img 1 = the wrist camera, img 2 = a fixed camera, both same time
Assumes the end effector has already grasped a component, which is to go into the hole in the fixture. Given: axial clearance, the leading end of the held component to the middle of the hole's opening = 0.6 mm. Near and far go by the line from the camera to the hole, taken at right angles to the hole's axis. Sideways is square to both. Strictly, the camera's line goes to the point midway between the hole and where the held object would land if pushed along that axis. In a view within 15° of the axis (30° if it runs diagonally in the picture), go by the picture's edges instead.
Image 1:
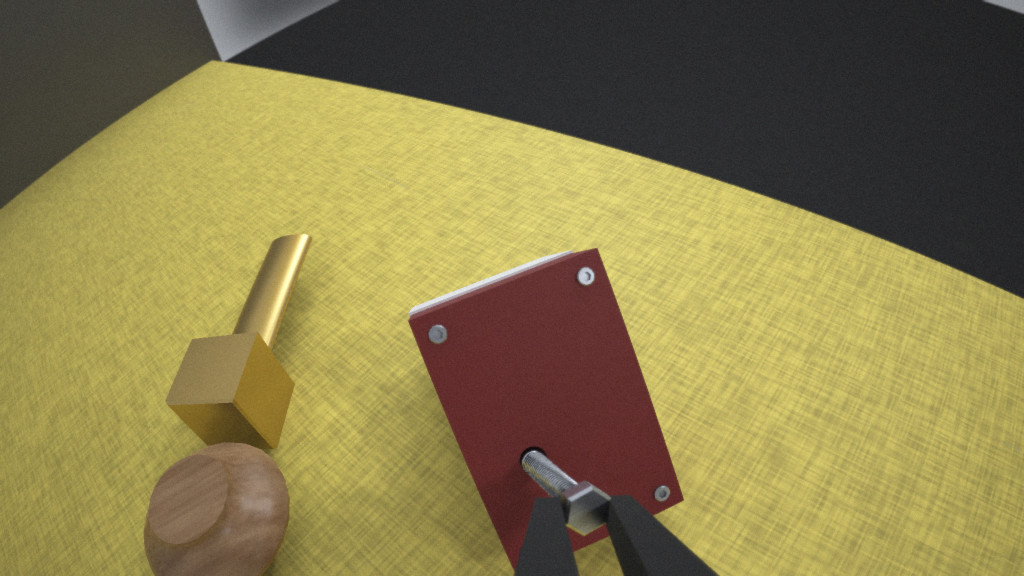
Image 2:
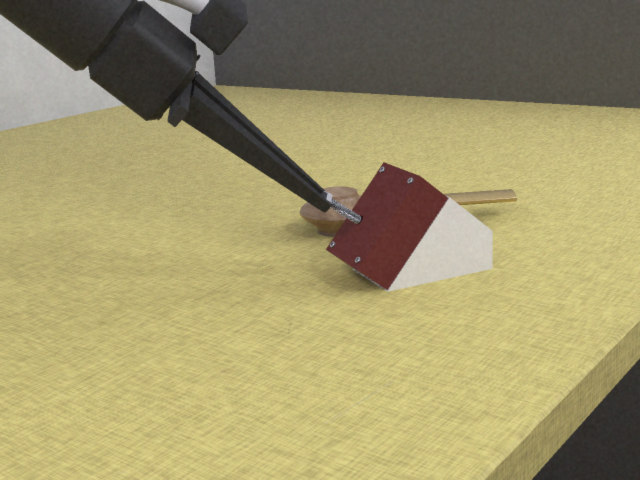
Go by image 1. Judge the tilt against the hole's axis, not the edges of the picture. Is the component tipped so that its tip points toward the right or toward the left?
Its tip points toward the left.

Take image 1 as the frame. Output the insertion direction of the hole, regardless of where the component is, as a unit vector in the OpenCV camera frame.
[-0.14, -0.01, 0.99]

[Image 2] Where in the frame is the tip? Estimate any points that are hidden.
[358, 219]

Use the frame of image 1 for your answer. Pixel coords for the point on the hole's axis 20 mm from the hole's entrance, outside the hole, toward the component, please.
[549, 486]

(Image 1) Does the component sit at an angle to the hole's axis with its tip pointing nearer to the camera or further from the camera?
Nearer

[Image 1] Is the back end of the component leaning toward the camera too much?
No

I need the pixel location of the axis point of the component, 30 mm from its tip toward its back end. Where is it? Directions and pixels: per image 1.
[580, 504]

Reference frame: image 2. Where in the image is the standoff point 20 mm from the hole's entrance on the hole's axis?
[337, 204]

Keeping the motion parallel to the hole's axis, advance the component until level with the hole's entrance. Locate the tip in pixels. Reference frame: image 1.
[532, 461]

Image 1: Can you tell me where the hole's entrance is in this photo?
[533, 459]

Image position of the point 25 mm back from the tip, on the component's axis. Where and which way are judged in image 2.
[332, 203]

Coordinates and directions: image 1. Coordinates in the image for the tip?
[532, 461]

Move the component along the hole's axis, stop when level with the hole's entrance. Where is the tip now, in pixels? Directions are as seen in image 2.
[358, 220]

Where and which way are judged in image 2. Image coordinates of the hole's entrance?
[359, 219]
